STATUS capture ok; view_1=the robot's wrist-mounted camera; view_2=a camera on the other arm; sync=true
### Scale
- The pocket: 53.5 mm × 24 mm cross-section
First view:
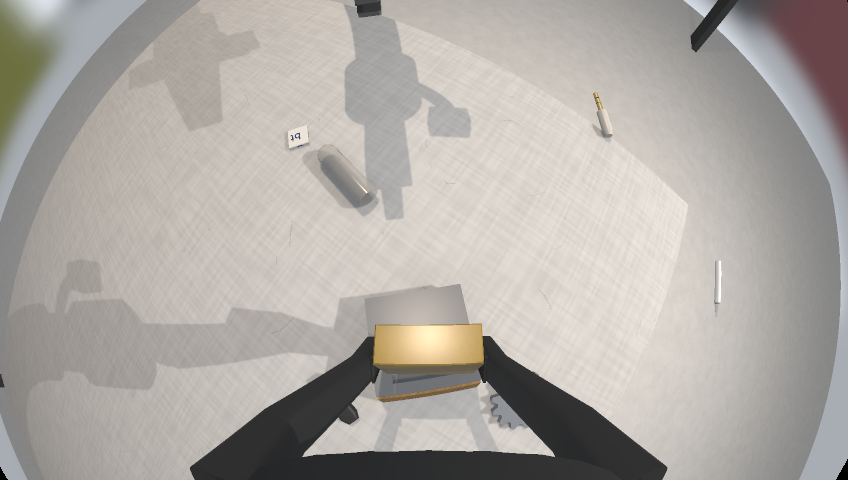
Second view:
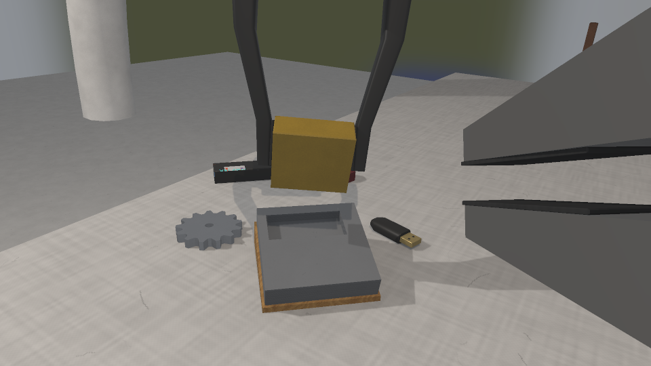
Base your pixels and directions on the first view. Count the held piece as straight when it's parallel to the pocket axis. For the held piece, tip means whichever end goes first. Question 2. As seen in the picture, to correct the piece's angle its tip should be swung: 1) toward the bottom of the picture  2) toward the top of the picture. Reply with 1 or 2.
2
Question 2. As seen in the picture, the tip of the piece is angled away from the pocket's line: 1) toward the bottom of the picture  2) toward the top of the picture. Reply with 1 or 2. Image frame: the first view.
1
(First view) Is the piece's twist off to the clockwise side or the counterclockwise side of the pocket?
clockwise
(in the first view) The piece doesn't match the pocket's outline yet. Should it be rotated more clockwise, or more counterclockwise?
It should be rotated more counterclockwise.
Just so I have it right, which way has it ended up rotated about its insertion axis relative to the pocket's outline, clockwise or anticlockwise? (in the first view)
Clockwise
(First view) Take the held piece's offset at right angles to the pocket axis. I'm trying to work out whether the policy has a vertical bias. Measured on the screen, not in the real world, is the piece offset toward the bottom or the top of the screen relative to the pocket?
Bottom
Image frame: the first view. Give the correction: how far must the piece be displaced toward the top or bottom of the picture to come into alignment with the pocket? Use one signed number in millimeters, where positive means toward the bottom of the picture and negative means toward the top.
-2.6 mm
